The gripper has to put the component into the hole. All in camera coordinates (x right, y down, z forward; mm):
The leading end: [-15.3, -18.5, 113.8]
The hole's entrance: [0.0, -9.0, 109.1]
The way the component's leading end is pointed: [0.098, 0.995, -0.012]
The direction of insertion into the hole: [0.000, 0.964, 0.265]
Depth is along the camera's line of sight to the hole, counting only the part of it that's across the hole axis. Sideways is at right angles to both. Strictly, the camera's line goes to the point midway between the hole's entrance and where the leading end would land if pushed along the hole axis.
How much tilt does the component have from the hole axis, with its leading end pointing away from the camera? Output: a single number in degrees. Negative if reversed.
-16
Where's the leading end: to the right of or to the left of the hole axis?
Left
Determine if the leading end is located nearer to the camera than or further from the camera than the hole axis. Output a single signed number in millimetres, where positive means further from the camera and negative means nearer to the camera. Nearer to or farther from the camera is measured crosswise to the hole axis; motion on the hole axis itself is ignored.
8.1
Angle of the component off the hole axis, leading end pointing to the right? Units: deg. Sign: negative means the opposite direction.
5
